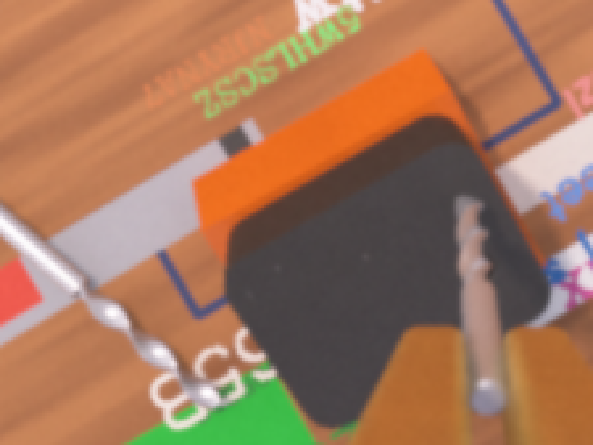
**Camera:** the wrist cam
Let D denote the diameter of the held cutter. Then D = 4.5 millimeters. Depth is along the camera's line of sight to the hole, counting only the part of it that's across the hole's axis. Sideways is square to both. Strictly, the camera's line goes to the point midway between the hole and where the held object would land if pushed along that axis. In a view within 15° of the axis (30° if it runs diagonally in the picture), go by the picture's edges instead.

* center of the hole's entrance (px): (477, 271)
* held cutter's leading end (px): (469, 203)
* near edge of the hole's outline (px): (470, 257)
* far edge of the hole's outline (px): (485, 284)
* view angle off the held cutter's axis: 21 deg
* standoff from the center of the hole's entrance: 0 mm
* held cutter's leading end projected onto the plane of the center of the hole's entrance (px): (468, 202)
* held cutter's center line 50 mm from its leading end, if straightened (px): (547, 343)
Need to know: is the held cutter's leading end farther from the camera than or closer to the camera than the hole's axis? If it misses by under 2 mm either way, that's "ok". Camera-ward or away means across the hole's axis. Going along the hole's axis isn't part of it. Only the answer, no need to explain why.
closer
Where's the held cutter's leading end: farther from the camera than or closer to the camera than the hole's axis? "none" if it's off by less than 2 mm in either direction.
closer
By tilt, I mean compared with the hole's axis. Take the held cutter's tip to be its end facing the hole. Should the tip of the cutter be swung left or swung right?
It should be swung left.
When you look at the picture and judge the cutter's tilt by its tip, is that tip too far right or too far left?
The tip is too far right.
